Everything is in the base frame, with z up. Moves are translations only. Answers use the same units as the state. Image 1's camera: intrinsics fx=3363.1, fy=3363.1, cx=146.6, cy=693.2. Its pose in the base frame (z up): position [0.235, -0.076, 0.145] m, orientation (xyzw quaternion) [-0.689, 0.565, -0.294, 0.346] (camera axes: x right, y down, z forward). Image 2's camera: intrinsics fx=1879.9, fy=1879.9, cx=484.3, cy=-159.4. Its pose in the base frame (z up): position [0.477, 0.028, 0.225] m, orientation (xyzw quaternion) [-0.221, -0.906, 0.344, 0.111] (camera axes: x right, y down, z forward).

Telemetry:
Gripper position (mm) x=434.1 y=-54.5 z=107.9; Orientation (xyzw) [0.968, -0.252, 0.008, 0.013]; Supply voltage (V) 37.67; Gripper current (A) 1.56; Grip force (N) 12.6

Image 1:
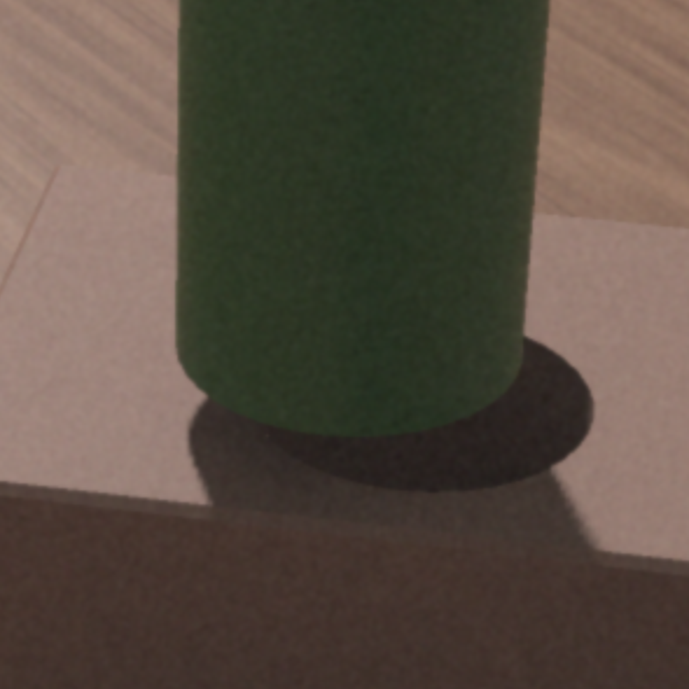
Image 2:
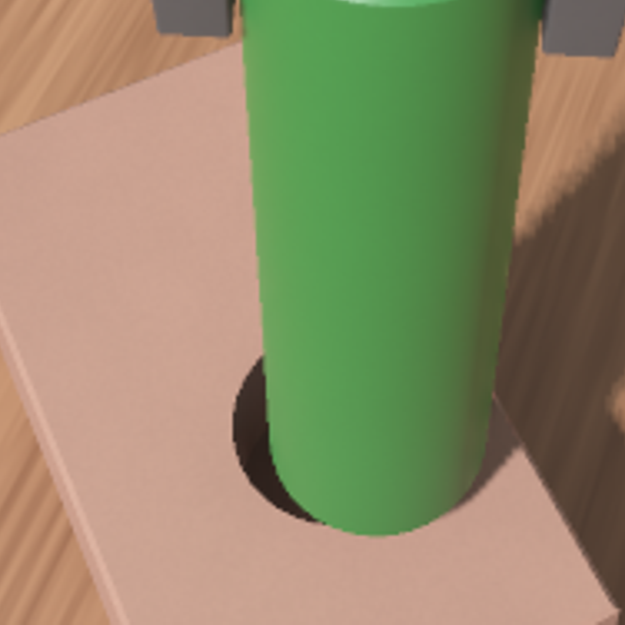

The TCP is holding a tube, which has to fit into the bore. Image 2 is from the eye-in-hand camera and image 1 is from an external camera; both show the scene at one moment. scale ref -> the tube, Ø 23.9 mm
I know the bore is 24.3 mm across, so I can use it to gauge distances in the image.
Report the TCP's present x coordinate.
434.1
